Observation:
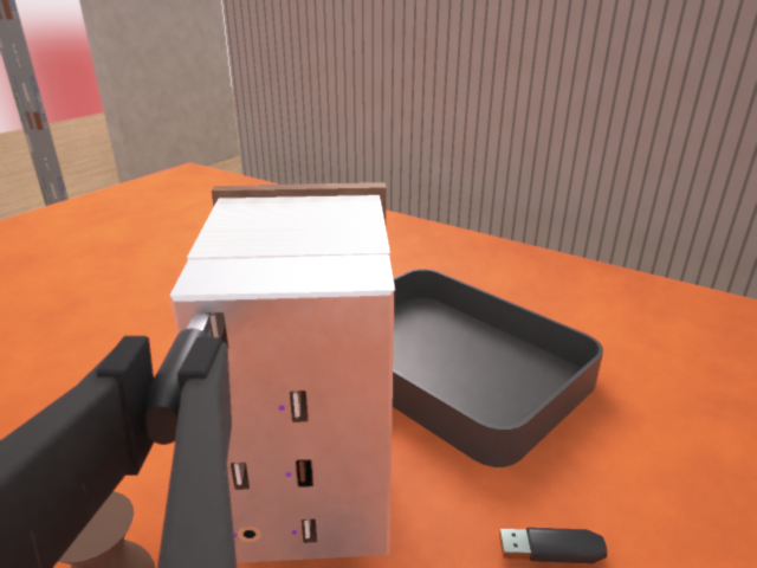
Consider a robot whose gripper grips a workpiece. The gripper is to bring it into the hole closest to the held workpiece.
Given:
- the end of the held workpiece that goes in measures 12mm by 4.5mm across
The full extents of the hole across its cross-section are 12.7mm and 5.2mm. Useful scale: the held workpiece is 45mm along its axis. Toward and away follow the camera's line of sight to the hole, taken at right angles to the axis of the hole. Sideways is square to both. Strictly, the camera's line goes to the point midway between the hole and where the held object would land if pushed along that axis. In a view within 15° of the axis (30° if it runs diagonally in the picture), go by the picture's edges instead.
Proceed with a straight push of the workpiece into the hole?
Not yet. Swing the workpiece's rear end 8 degrees further from the camera, pivoting on its leading end. Turn it 3 degrees anticlockwise, as seen from its rear end. Shift the workpiece 3.6 mm to the right. Then guide it straight in.
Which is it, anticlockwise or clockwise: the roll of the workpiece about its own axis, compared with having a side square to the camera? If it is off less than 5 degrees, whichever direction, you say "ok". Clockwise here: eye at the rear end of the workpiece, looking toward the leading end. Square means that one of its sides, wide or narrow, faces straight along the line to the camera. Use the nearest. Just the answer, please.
Anticlockwise
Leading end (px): (203, 333)
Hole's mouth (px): (217, 331)
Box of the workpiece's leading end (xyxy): [193, 313, 212, 351]
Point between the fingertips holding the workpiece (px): (177, 385)
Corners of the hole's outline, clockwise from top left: (205, 312), (223, 312), (229, 349), (211, 349)
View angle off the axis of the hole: 35 degrees
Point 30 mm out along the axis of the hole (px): (194, 399)
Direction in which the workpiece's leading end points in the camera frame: [-0.09, -0.35, 0.93]
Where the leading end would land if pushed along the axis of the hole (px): (204, 328)
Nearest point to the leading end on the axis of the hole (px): (215, 336)
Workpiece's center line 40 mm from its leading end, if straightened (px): (165, 431)
